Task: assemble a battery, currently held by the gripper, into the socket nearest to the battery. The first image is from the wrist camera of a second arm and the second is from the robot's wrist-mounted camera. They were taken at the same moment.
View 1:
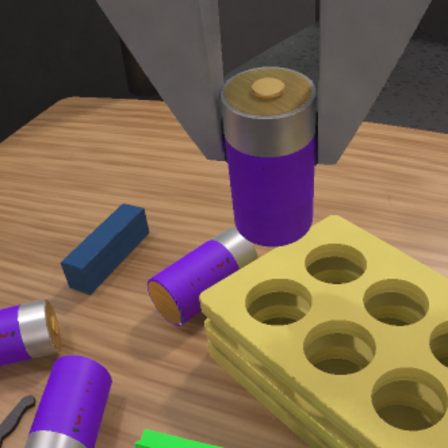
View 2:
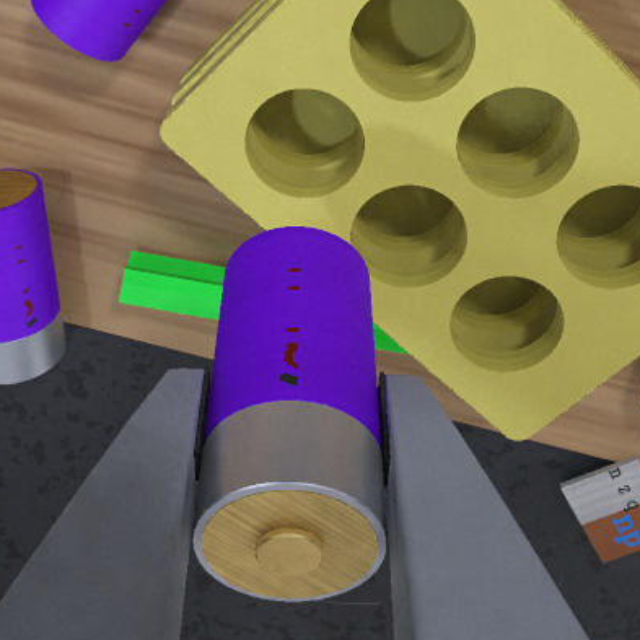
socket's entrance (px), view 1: (278, 301)
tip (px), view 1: (273, 218)
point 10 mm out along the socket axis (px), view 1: (277, 282)
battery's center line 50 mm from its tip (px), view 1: (268, 89)
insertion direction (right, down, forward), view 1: [0.06, 0.76, 0.65]
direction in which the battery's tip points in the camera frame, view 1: [0.05, 0.63, 0.78]
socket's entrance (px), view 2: (304, 144)
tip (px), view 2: (296, 281)
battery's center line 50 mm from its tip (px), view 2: (289, 547)
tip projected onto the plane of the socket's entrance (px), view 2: (305, 170)
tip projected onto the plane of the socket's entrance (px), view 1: (278, 312)
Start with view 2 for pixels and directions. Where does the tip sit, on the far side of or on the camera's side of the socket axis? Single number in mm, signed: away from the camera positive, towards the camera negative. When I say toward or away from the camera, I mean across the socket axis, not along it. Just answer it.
6.3
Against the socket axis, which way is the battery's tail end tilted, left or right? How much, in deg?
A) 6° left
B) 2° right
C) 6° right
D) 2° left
B
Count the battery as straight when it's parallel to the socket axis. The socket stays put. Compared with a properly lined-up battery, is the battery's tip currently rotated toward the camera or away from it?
The tip is rotated 10° toward the camera.
